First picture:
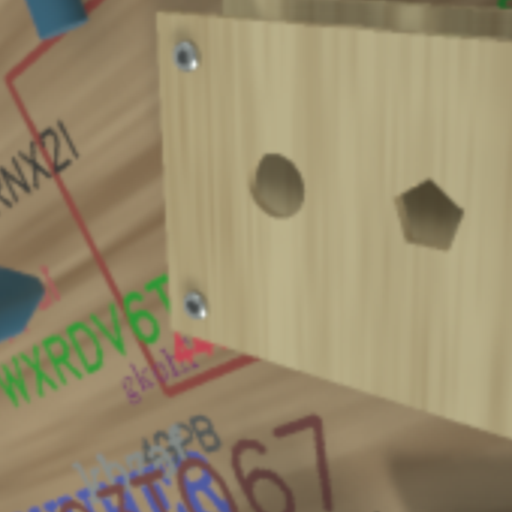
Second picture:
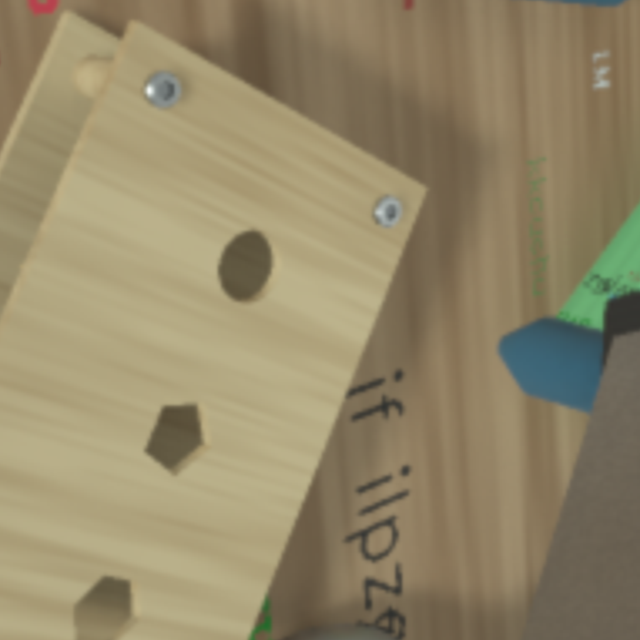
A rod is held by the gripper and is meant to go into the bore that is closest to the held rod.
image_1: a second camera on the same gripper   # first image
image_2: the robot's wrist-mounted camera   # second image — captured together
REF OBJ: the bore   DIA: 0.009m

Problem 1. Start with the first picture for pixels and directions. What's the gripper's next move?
Move the rod 0.6 mm further from the camera. Then push it straight in.
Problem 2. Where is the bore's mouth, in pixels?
(276, 186)
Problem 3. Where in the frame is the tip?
(36, 287)
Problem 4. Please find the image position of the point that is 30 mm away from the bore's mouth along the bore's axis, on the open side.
(116, 253)
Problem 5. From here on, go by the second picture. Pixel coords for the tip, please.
(507, 346)
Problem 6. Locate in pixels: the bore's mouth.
(250, 266)
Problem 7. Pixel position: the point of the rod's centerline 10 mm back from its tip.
(579, 367)
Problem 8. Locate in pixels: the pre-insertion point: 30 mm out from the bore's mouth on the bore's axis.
(417, 315)
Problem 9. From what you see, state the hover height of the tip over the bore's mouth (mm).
43.8 mm
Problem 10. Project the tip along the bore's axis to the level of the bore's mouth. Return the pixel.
(250, 271)
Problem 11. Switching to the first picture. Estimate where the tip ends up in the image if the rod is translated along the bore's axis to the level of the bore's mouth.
(279, 184)
